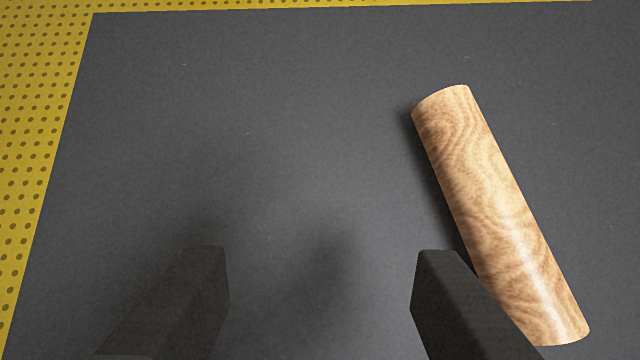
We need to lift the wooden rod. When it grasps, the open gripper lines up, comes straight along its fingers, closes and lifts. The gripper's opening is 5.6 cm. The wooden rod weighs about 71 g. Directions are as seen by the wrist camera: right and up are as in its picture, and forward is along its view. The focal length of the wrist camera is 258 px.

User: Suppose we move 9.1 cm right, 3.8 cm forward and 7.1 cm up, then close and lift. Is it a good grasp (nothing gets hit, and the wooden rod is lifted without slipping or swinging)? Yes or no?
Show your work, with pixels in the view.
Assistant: Open fingertips: [459, 87] and [583, 89]
Their height above the table: 5.6 cm
Way in: clear.
Between the pads: nothing. They close 2.0 cm short of it.
Answer: No
